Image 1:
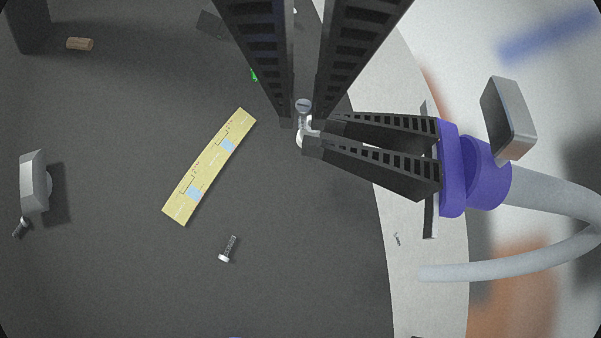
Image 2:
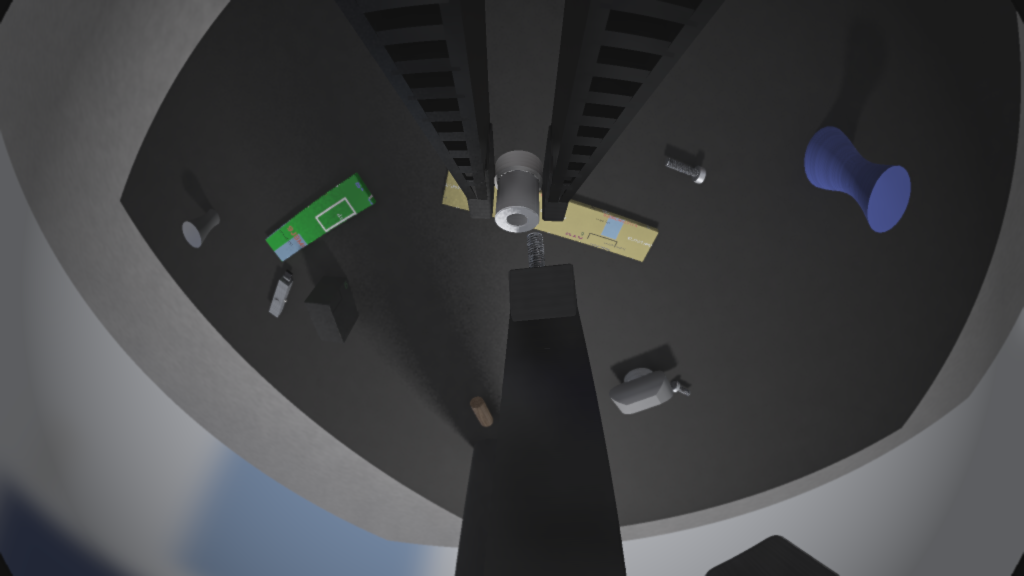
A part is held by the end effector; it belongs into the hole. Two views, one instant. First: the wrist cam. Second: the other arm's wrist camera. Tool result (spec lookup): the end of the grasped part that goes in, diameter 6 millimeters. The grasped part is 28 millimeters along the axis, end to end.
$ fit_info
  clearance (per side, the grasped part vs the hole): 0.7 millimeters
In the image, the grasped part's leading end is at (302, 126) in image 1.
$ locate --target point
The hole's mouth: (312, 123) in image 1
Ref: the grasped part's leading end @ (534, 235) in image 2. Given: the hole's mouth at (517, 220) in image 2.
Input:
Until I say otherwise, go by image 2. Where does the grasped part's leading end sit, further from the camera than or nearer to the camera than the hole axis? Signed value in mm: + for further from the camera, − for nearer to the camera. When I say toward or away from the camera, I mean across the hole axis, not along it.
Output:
7.2
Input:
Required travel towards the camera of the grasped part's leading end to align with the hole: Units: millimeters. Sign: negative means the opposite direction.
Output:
7.2
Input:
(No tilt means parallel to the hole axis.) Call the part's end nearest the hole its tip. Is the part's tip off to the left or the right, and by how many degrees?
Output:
The left, 4.5°
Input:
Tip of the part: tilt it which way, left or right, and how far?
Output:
4.5° to the right
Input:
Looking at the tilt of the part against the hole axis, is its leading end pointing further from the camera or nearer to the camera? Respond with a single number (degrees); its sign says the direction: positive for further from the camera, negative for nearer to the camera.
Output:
-6.1
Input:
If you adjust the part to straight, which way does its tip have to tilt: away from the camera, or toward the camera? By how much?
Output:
Away from the camera, 6.1 degrees
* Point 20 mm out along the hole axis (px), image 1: (318, 107)
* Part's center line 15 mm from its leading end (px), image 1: (302, 116)
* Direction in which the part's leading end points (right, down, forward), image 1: [-0.02, 0.31, 0.95]
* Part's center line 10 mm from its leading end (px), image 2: (536, 260)
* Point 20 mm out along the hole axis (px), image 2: (515, 269)
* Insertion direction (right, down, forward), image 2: [0.04, -0.90, 0.43]
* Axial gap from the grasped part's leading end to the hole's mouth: 1.5 mm
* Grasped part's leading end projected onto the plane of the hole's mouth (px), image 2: (534, 232)
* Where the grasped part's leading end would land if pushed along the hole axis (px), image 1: (301, 128)
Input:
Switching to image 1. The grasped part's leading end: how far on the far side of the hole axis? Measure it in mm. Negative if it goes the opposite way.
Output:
-7.0
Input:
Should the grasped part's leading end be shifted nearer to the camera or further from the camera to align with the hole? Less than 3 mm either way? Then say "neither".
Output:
Further
